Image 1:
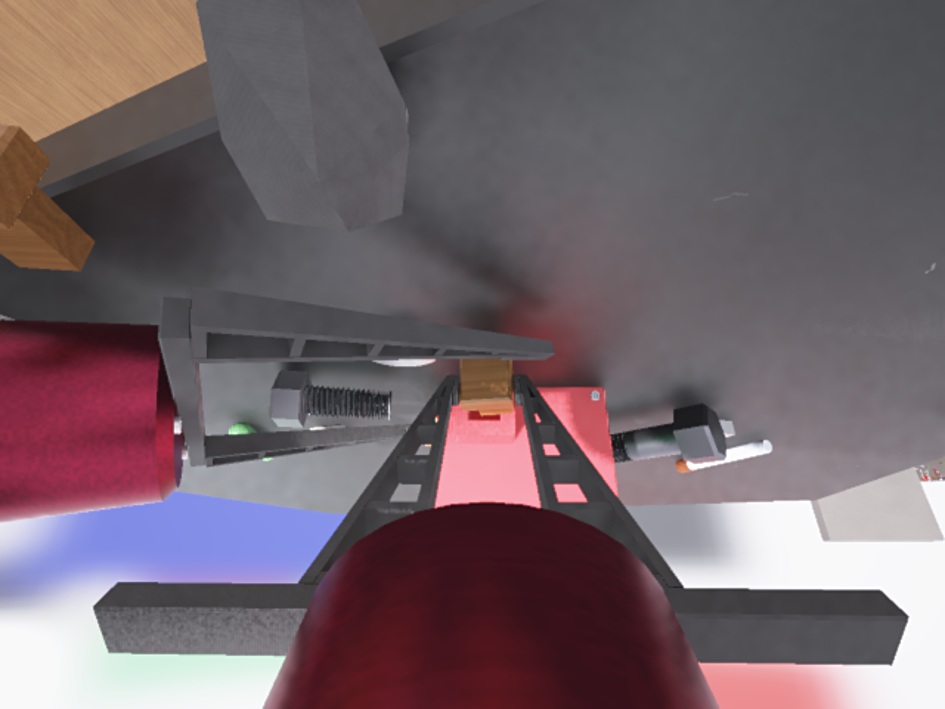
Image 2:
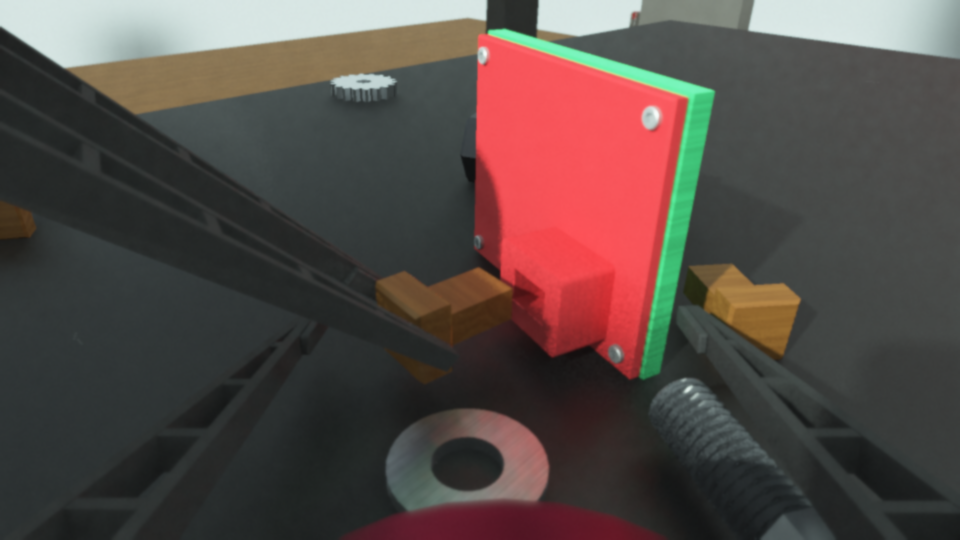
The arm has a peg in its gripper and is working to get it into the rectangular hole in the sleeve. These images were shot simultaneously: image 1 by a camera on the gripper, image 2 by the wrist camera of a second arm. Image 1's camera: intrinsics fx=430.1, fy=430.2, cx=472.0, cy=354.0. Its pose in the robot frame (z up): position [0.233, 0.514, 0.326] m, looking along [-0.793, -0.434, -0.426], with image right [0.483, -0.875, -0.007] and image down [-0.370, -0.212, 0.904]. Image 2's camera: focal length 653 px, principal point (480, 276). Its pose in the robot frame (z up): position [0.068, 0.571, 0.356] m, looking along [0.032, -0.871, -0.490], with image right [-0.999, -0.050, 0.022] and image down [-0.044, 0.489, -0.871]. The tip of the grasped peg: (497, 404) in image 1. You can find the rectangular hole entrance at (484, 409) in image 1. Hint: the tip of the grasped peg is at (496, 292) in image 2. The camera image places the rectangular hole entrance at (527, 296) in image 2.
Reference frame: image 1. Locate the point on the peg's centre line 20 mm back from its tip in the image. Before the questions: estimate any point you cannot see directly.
(489, 389)
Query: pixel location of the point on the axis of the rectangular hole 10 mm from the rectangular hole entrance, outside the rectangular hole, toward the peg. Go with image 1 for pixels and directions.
(483, 403)
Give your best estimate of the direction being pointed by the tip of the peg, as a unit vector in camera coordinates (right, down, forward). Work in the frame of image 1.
[0.21, 0.44, 0.87]
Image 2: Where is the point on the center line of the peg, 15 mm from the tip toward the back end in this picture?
(454, 309)
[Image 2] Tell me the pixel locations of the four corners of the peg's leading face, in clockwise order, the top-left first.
(481, 269), (512, 288), (511, 315), (481, 294)
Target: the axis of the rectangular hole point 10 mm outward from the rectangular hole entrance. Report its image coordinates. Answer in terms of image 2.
(497, 304)
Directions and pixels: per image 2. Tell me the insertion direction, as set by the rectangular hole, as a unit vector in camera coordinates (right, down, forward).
[0.87, -0.22, 0.44]
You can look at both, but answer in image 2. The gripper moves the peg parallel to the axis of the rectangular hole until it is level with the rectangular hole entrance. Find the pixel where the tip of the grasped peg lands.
(515, 286)
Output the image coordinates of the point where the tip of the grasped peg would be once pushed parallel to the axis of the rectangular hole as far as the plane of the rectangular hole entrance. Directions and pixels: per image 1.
(497, 409)
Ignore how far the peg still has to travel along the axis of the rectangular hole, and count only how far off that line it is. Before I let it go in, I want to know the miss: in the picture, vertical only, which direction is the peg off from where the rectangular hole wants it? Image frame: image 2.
Up
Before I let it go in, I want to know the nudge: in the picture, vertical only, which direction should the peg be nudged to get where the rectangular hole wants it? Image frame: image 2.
Down
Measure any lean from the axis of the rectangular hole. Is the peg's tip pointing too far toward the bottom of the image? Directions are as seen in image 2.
No
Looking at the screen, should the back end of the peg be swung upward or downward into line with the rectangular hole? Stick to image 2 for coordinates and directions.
upward
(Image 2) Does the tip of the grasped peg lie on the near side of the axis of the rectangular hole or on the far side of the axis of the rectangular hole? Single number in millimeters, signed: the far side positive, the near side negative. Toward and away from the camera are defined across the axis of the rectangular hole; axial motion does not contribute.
+5.3
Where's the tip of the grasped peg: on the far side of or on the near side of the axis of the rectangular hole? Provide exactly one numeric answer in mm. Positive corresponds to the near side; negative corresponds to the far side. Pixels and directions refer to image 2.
-5.3
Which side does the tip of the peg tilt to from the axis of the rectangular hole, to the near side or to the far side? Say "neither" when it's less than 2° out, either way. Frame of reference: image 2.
far side
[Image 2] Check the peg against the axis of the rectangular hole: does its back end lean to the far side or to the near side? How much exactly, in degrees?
6° to the near side
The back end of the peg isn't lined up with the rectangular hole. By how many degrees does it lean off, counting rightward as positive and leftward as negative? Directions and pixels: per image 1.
-9°
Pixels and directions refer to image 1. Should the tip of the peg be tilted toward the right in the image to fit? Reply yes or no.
no
